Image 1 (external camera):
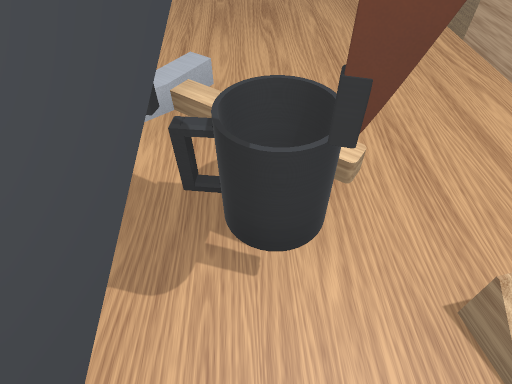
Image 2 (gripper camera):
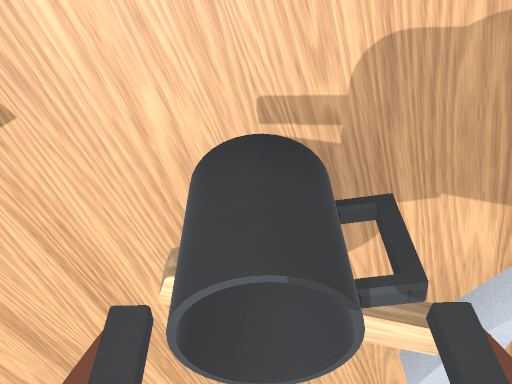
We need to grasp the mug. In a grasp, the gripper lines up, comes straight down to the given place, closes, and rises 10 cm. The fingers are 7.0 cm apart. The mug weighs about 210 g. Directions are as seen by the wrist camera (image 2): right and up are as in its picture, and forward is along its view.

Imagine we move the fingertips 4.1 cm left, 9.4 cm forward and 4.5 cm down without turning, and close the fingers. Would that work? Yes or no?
No

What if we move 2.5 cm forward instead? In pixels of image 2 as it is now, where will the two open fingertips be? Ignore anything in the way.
[172, 290] and [395, 287]

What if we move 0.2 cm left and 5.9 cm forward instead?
[182, 270] and [361, 268]

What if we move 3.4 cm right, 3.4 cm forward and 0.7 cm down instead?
[281, 304] and [489, 302]
